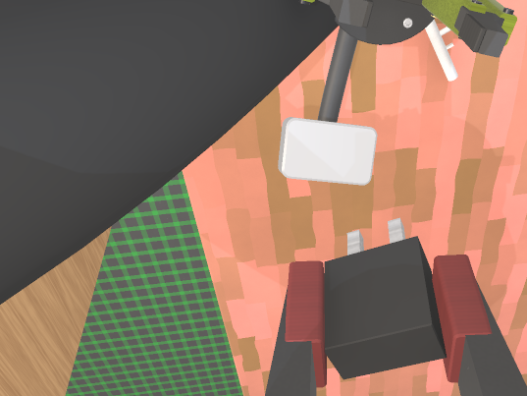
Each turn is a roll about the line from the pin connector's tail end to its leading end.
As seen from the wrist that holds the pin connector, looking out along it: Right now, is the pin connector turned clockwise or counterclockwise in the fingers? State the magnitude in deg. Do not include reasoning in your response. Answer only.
Counterclockwise, 19°

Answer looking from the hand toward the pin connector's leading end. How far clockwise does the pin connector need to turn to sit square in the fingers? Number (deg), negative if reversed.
19

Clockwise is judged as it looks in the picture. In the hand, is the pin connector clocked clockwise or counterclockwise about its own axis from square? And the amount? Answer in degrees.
Counterclockwise, 19°

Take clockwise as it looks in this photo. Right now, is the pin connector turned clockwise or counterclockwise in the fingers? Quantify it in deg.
Counterclockwise, 19°

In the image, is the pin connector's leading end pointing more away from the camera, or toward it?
Away
